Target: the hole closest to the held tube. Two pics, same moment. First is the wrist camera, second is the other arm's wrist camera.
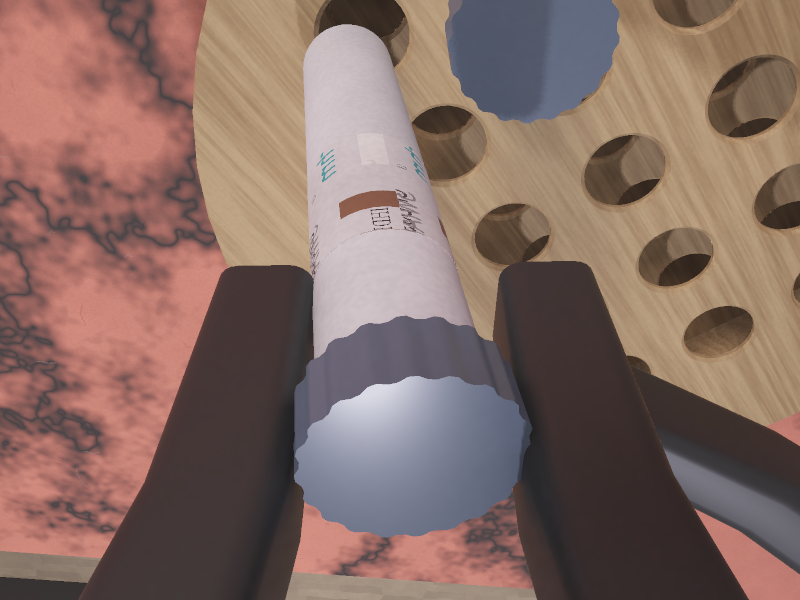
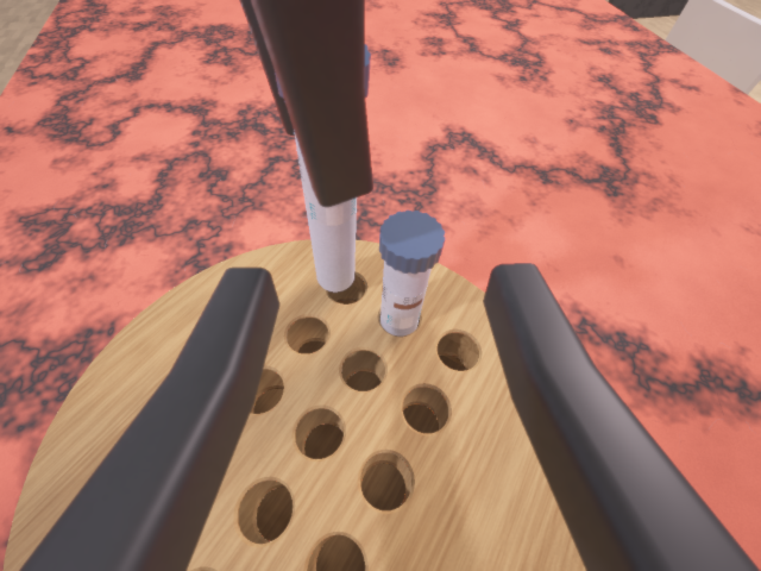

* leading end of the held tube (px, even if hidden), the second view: (335, 276)
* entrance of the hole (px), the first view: (364, 36)
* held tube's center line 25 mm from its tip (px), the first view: (357, 125)
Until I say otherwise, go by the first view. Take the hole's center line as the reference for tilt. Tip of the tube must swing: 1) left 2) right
2
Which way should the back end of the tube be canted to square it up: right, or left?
It should be canted left.
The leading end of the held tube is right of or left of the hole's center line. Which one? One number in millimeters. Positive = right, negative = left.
-2
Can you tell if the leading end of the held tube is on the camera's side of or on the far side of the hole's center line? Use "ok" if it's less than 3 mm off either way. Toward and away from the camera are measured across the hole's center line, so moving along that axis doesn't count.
far side
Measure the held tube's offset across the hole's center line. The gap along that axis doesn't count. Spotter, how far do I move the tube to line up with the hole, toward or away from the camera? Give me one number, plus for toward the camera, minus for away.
+4 mm
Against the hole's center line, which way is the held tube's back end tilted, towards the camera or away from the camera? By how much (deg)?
1 deg towards
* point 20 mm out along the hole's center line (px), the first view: (359, 77)
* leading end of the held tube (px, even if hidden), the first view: (347, 67)
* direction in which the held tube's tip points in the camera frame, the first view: [-0.12, -0.61, 0.78]
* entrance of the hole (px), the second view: (346, 287)
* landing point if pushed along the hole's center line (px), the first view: (349, 56)
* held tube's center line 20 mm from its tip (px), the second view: (334, 250)
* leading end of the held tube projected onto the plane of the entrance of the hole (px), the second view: (336, 284)
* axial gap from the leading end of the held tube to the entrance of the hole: 6 mm
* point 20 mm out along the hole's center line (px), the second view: (344, 258)
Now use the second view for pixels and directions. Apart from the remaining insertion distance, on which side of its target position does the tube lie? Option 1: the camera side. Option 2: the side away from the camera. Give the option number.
2
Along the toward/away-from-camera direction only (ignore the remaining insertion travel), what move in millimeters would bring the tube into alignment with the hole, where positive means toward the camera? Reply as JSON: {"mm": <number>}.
{"mm": 2}
